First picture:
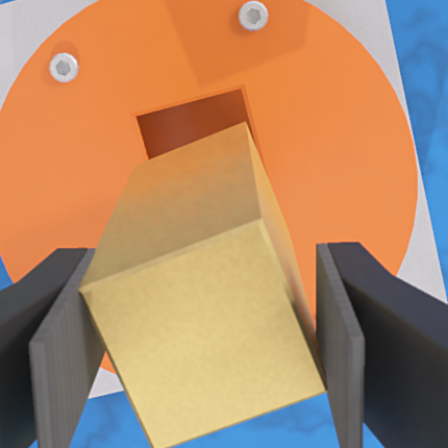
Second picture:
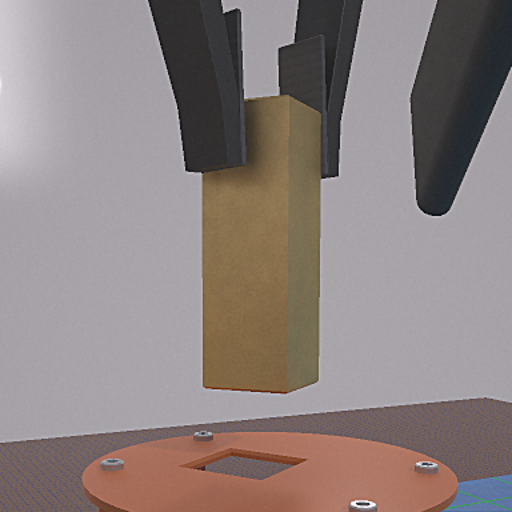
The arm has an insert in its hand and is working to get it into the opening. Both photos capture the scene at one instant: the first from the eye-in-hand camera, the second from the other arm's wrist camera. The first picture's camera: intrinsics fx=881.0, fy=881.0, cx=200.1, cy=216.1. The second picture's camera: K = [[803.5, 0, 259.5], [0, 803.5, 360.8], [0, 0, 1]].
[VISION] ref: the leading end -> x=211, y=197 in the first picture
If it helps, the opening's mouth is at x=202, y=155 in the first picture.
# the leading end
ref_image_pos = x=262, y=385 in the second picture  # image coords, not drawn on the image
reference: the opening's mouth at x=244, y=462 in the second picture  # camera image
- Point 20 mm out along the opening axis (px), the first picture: x=199, y=174
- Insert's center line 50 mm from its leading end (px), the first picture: x=208, y=271
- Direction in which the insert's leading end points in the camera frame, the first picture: [0.02, -0.26, 0.96]
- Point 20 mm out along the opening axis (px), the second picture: x=245, y=396
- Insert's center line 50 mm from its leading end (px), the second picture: x=263, y=211
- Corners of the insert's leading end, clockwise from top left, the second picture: x=206, y=388, x=241, y=378, x=315, y=382, x=285, y=394
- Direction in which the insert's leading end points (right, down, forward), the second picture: [0.00, 0.99, 0.11]
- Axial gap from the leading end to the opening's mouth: 23 mm
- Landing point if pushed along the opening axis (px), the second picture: x=261, y=464
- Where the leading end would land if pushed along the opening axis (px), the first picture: x=213, y=173
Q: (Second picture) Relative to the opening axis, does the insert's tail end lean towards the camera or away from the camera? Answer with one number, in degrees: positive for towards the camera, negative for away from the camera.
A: -0.5
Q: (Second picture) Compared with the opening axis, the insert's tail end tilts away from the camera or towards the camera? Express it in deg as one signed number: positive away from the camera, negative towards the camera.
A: +0.5
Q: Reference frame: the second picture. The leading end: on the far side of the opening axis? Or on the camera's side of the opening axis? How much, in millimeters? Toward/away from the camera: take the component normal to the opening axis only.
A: Camera's side, 1 mm
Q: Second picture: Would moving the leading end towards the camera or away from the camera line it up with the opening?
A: Away
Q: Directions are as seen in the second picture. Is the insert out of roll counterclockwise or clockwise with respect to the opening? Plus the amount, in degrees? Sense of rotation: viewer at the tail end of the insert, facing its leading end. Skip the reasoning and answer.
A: Counterclockwise, 7.1 degrees
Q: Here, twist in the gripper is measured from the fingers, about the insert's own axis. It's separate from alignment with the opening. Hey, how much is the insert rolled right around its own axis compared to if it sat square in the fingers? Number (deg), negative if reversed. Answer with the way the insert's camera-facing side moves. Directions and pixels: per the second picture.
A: +20.2
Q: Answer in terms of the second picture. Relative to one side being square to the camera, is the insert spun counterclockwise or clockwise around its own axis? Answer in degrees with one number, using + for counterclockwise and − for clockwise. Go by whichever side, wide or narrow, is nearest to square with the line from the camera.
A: -23.3
